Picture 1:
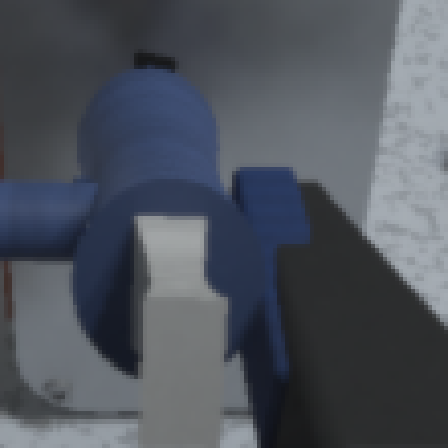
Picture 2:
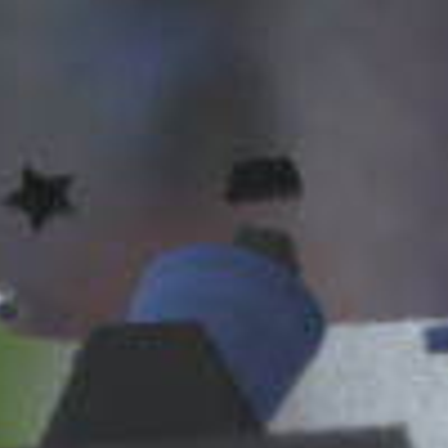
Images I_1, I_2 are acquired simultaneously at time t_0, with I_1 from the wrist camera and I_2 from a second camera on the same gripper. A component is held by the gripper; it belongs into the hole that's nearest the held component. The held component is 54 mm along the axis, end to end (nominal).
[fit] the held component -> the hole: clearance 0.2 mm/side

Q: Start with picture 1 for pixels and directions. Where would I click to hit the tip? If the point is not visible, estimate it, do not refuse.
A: (143, 118)
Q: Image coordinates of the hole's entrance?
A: (154, 78)
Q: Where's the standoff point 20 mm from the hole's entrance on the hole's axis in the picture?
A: (172, 196)
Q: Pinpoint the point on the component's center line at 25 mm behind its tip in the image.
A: (156, 203)
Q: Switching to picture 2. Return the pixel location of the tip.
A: (265, 246)
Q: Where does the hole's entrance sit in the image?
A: (263, 181)
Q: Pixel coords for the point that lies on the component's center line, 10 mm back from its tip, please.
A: (229, 315)
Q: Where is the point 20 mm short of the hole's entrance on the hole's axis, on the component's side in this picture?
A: (278, 311)
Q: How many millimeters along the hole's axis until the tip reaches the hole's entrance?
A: 7.8 mm
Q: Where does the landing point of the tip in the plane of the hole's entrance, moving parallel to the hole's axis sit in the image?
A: (260, 198)
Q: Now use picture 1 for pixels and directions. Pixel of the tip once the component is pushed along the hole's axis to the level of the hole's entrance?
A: (137, 76)
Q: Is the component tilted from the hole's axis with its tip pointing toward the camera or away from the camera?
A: Away
